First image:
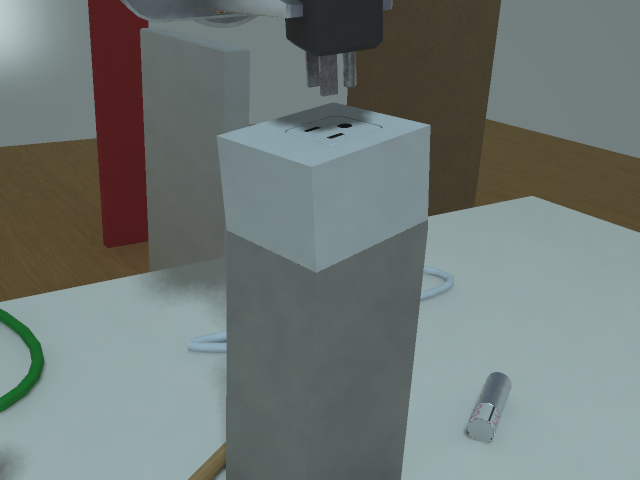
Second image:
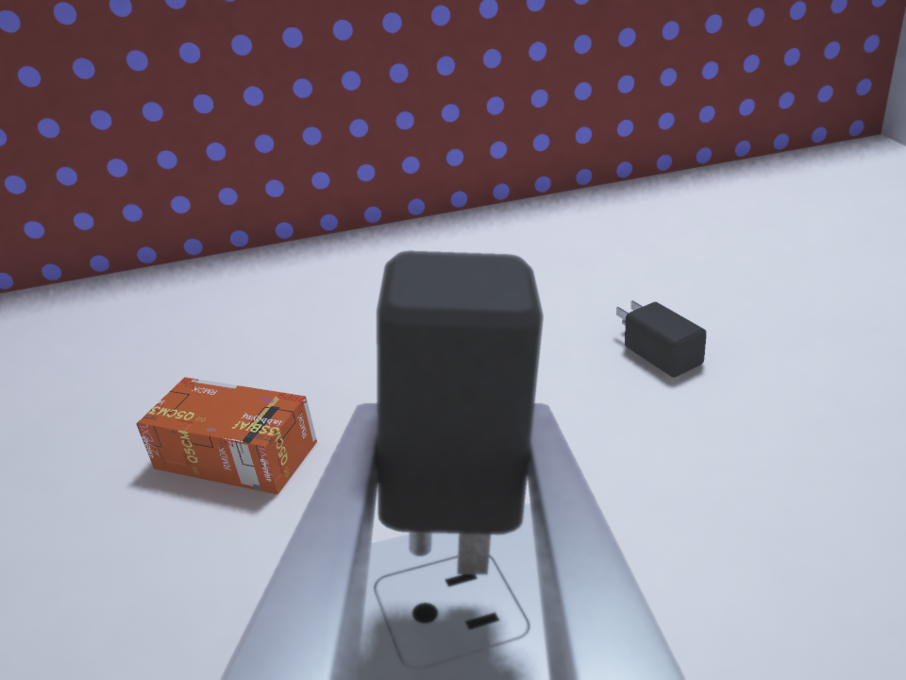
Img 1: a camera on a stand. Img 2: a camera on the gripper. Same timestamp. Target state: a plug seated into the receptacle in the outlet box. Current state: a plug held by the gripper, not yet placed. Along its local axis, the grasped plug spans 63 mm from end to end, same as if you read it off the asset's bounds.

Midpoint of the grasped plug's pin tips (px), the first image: (335,88)
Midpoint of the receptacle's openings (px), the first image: (333,129)
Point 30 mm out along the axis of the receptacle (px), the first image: (331,48)
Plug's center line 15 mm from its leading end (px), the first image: (333,47)
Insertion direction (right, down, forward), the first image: [0.04, 0.90, 0.43]
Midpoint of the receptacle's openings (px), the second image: (450,605)
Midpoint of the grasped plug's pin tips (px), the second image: (447,550)
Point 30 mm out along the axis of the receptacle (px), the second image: (452,503)
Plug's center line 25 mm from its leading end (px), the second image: (452,455)
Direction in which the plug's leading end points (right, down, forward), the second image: [-0.04, 0.88, 0.47]
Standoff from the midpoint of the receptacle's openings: 15.6 mm
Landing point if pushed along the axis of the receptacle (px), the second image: (446,601)
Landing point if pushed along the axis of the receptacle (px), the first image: (336,129)

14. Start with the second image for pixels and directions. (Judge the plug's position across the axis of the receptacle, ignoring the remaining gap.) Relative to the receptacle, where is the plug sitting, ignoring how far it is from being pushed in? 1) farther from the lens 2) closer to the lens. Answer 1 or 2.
1

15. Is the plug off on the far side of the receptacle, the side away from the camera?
Yes

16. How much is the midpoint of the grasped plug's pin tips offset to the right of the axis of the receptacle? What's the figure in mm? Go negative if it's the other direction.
-0.8

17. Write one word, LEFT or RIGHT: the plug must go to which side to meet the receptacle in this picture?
RIGHT

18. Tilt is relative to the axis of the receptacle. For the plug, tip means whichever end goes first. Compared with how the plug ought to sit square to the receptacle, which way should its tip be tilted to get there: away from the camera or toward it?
Away from the camera

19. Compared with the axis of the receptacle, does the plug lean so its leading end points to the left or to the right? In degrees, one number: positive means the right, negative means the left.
-1

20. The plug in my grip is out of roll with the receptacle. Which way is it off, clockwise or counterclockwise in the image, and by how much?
Clockwise, by 21°.

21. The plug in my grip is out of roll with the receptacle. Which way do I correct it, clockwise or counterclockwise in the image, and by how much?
Counterclockwise, by 21°.

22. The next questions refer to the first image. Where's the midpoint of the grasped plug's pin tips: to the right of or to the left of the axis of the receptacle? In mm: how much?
1.1 mm right

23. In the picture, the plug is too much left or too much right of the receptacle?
Too much right
